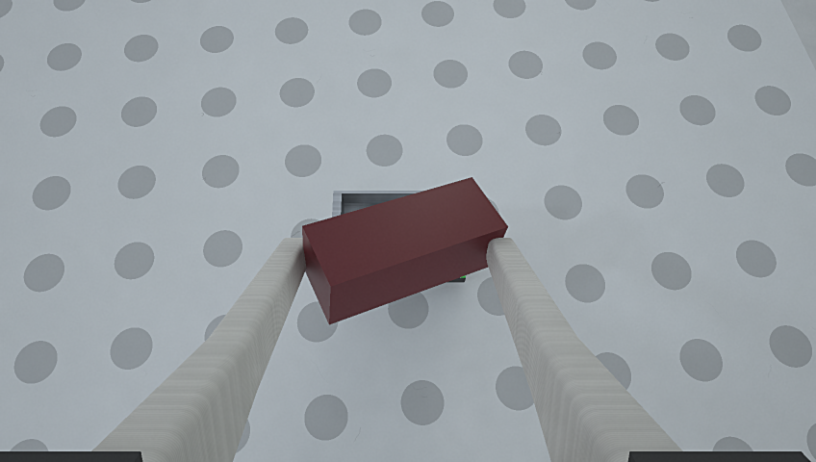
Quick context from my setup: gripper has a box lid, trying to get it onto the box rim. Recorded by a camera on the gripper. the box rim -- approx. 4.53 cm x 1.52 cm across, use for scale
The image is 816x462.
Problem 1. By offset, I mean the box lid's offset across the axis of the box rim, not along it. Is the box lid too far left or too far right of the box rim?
left
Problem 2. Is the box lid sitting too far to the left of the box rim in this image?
Yes
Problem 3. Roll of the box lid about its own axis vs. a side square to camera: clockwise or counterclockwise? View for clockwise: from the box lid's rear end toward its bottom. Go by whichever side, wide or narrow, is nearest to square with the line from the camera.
counterclockwise
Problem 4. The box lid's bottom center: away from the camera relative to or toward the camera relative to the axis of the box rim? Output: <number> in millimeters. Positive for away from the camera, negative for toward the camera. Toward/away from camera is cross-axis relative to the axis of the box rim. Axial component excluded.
-22
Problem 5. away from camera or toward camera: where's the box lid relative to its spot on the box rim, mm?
toward camera, 22 mm
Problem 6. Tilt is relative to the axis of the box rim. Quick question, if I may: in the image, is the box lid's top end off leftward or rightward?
It is off 8° rightward.
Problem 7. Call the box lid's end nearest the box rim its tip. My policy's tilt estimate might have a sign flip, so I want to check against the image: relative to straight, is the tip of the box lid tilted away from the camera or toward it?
The tip is tilted toward the camera.
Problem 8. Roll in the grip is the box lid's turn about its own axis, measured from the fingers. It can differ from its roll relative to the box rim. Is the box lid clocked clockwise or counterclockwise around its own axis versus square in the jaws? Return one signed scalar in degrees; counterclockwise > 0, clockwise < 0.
26
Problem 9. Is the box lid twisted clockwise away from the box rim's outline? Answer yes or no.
No
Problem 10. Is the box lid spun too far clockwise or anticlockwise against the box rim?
anticlockwise
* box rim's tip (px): [404, 212]
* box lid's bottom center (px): [399, 267]
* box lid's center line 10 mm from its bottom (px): [404, 246]
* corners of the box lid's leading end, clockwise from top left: [303, 268], [458, 219], [490, 266], [329, 325]
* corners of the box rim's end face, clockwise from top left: [333, 190], [475, 190], [478, 235], [330, 235]
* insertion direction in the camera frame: [0.00, 0.36, 0.93]
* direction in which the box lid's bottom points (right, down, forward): [-0.13, 0.61, 0.78]
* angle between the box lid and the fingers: 57 deg
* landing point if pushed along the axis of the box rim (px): [400, 281]
